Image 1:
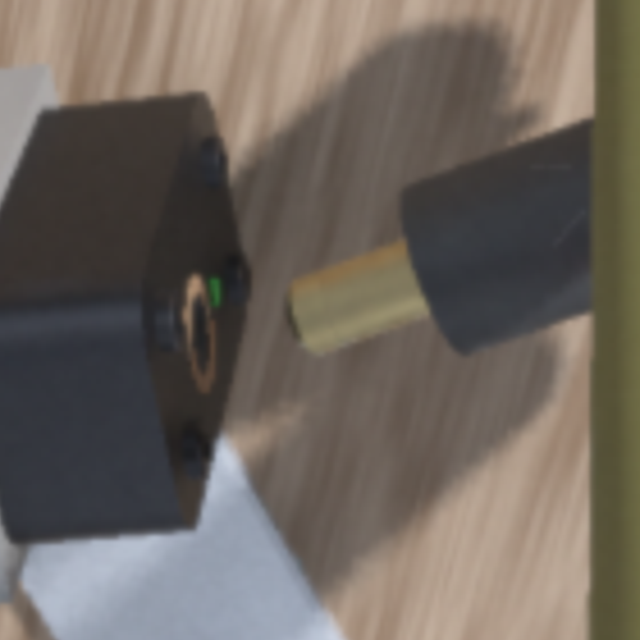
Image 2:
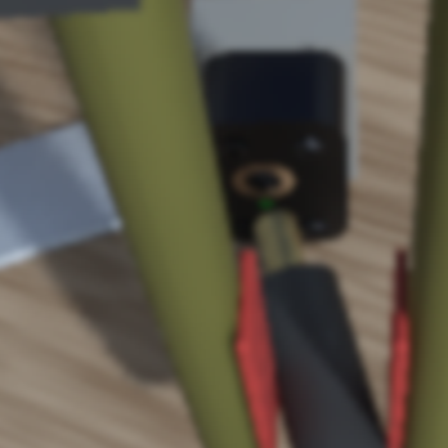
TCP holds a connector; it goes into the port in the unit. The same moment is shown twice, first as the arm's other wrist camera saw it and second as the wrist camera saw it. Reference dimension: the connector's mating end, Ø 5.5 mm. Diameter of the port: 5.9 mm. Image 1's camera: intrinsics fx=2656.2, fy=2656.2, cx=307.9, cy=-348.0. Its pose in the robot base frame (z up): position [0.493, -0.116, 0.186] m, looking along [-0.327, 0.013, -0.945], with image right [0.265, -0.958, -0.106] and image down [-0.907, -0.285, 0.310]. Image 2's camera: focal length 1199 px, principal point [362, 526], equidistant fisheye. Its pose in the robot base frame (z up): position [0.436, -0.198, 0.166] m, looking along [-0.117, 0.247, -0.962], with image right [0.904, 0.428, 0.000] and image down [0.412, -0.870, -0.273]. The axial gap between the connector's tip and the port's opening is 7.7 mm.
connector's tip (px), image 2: [272, 218]
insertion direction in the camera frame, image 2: [0.00, -0.96, 0.27]
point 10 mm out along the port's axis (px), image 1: [335, 321]
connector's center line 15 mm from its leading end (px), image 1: [489, 250]
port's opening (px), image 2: [263, 180]
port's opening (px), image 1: [199, 334]
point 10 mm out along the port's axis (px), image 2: [260, 241]
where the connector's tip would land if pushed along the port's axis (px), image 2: [274, 172]

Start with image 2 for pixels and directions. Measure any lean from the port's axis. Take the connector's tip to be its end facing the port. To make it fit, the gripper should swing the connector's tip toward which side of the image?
Right

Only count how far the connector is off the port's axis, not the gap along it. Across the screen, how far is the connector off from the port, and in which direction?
1.6 mm to the right
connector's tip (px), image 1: [296, 320]
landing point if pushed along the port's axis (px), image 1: [190, 330]

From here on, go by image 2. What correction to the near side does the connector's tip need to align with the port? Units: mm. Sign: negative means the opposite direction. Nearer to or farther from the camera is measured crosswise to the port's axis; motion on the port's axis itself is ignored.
-2.5

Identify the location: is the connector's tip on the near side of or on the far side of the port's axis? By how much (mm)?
2.5 mm to the near side
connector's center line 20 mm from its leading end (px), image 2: [309, 344]

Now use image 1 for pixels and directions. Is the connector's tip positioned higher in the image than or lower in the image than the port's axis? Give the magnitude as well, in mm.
0.3 mm higher
